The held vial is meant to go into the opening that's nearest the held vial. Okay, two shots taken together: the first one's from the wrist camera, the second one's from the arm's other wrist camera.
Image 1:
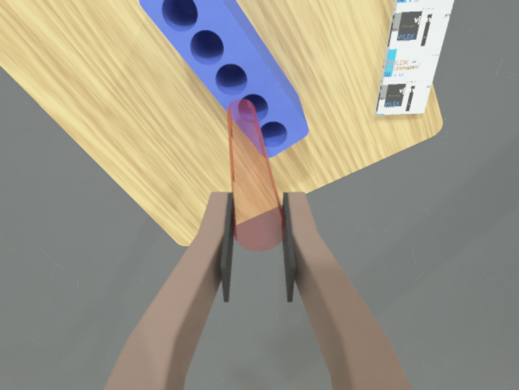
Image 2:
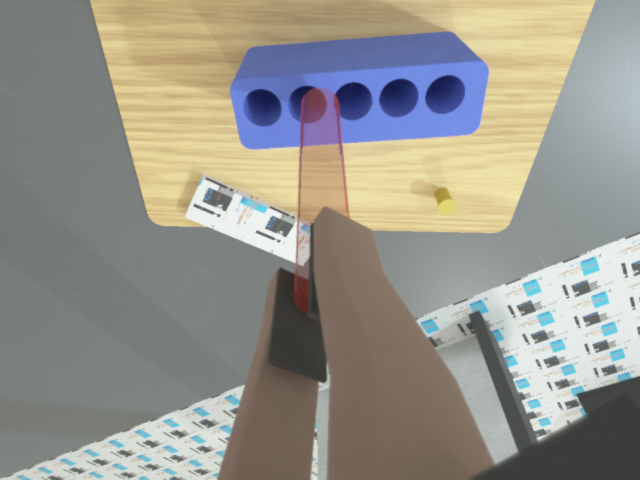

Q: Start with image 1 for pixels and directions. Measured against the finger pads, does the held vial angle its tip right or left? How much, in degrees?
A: Left, 6°

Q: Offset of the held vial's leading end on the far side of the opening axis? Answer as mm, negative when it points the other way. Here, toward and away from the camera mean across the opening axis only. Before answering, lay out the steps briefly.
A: Image 1: tip at (241, 112), opening at (253, 108)
Image 2: tip at (319, 104), opening at (307, 105)
Let g be the gap along the axis, d the offset away from image 1's camera, and s the offset to the right in image 1
s ≈ -7.7 mm
In image 1 it looks 2.2 mm out along the axis: 0.38 g + 0.92 d + 0.04 s = 2.2
In image 2 it looks -0.5 mm out along the axis: 0.36 g - 0.46 d + 0.81 s = -0.5
Solving: g = 12.7 mm, d = -2.5 mm
Final answer: -2.5

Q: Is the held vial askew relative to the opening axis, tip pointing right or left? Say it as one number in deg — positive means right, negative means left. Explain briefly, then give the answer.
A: Tip at (241, 112)
50 mm back along its center line: (246, 146)
If it were straight, that would be at (239, 151)
The difference has a component of 7.5 px right
At about 1.94 px/mm, that's 7.5 / 1.94 = 3.9 mm
Its tail end leans asin(3.9 / 50) = 4° that way, so its tip points left
Final answer: -4

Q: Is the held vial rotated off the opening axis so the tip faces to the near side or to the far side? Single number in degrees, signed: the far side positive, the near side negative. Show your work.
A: If it were straight, the held vial would be seen about 23° from end-on
It's seen about 20° from end-on
Its tail end leans 23 - 20 = 3° to the near side, so its tip points to the far side
Final answer: 3

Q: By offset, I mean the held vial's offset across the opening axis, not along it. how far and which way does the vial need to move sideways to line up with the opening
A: 7.7 mm right

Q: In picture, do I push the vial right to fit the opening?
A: Yes
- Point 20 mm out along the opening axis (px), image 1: (253, 121)
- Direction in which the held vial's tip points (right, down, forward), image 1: [-0.10, -0.54, 0.83]
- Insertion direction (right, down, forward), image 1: [-0.02, -0.59, 0.80]
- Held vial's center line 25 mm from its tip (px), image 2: (320, 131)
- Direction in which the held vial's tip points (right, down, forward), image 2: [-0.01, -0.70, 0.72]
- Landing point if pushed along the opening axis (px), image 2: (319, 95)
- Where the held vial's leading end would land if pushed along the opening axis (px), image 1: (241, 104)

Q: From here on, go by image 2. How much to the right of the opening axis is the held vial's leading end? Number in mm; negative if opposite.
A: 6.3

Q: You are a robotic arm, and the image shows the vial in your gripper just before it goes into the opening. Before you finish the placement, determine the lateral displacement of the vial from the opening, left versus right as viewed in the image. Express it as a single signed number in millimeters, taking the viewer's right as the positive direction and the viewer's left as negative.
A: +6.3 mm

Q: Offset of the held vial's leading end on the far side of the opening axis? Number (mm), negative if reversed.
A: -5.2

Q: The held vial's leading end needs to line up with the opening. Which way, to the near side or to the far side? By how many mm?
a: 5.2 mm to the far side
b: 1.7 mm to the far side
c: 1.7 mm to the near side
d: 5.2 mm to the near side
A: a
